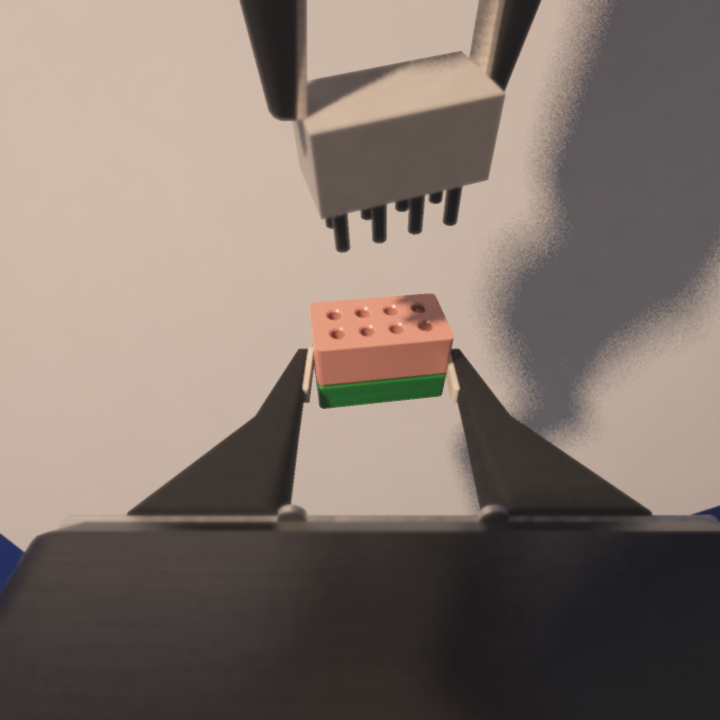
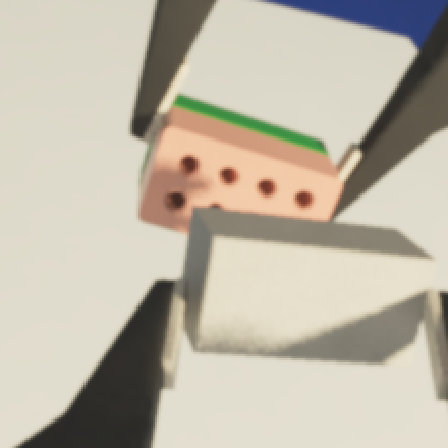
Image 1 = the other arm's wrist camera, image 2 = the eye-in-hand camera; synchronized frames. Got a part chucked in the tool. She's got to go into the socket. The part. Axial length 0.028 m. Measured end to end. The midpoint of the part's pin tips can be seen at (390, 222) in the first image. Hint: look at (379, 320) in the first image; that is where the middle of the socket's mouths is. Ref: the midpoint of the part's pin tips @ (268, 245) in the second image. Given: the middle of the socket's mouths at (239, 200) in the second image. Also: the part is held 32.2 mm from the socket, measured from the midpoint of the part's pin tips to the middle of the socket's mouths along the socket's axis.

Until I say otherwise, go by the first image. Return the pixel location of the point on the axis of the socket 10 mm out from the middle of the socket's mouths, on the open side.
(381, 289)

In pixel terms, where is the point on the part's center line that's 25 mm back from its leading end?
(392, 105)

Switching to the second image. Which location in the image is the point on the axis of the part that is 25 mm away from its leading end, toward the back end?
(312, 299)

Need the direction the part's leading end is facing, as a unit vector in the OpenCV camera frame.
[-0.24, -0.36, 0.90]

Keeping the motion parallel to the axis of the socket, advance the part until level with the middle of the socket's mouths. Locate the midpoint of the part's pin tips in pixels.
(252, 171)

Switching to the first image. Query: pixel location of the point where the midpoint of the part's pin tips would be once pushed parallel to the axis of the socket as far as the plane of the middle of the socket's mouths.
(383, 335)

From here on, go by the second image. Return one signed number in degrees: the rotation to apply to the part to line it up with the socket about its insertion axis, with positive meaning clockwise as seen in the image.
8

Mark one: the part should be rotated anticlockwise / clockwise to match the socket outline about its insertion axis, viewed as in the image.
clockwise

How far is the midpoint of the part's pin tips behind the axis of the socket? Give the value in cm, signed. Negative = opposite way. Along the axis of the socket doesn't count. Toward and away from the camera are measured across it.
-0.57

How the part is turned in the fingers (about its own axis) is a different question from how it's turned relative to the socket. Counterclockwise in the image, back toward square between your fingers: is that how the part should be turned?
Yes

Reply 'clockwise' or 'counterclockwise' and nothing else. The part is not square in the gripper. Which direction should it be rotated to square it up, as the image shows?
counterclockwise

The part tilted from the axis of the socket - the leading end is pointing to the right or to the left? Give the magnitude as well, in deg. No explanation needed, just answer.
left, 10 degrees

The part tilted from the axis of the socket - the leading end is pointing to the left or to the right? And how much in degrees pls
left, 10 degrees

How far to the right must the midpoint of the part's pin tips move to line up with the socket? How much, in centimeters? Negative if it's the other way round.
-0.36

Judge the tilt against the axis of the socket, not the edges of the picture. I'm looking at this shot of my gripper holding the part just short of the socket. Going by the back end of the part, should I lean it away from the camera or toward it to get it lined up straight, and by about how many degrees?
Away from the camera, 7°

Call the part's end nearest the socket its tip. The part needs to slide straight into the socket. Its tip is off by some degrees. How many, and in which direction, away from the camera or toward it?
7 degrees, away from the camera.

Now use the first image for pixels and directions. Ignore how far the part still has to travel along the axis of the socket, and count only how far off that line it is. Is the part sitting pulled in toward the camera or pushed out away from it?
Pulled in toward the camera, 6.6 mm.

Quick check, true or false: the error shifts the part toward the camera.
True

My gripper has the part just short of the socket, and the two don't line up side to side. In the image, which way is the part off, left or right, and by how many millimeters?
Right, 1.3 mm

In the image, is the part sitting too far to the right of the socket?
Yes
